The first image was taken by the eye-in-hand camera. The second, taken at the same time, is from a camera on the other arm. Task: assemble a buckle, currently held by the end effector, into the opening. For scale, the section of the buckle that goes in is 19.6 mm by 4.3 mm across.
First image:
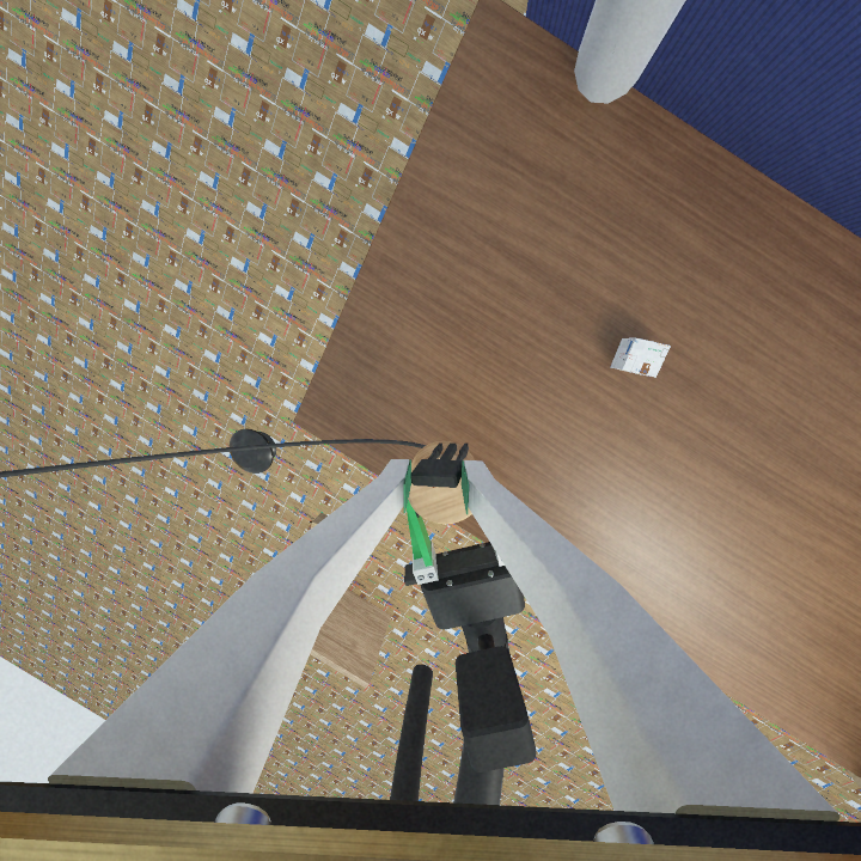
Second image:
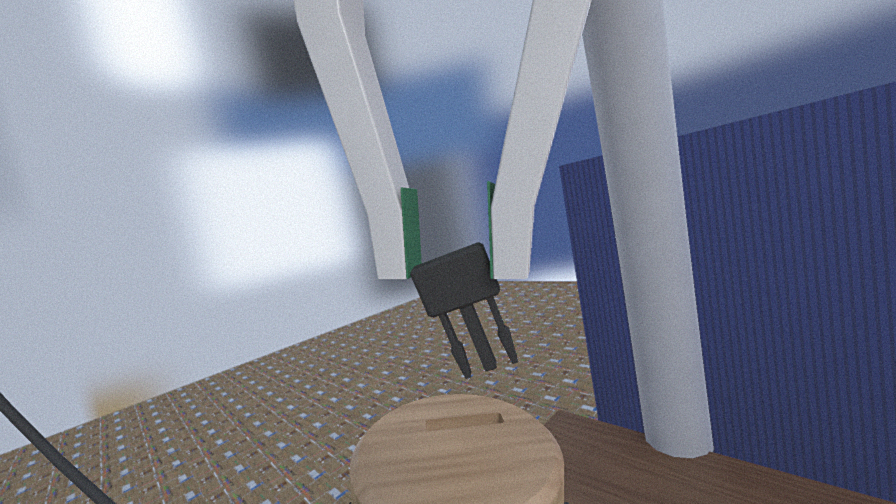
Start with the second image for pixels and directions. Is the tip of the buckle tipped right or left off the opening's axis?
Right
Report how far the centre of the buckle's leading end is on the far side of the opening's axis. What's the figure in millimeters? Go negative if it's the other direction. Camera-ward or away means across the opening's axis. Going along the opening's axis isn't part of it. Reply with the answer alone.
22
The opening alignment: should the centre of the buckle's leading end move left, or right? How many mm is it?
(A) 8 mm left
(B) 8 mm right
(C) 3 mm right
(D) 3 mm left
A
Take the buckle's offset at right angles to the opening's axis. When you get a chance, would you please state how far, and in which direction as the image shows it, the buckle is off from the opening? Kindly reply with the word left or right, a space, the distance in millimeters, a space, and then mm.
right 8 mm
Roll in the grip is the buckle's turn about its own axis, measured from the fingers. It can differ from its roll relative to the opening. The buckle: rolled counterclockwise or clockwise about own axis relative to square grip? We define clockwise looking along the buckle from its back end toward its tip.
Counterclockwise
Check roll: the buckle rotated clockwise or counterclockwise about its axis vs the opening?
Clockwise
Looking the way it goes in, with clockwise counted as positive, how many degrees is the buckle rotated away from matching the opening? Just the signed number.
+14
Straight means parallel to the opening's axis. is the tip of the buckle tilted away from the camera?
yes
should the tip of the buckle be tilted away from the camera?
no
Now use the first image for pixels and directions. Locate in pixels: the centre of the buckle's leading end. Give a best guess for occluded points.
(453, 446)
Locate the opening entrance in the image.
(446, 479)
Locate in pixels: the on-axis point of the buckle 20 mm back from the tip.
(444, 462)
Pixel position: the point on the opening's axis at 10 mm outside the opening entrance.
(446, 486)
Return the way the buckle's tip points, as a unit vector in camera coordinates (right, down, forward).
[0.33, -0.38, 0.86]
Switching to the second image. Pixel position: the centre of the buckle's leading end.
(491, 367)
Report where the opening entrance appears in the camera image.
(464, 421)
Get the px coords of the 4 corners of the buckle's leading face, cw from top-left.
(465, 372), (517, 355), (518, 362), (465, 379)
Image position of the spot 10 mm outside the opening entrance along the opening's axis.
(463, 384)
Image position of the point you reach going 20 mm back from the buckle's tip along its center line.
(468, 311)
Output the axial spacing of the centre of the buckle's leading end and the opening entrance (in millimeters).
5
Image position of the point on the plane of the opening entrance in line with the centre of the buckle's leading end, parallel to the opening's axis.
(491, 381)
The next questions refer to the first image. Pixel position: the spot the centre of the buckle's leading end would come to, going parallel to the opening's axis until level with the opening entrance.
(453, 443)
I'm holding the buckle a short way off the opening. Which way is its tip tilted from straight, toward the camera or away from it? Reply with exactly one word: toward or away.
toward
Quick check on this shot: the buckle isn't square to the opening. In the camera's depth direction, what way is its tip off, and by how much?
Toward the camera, 6°
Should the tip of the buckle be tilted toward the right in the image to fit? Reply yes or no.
no
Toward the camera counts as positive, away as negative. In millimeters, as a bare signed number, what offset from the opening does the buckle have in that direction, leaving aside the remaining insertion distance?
22
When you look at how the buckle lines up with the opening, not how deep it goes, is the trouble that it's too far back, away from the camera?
No
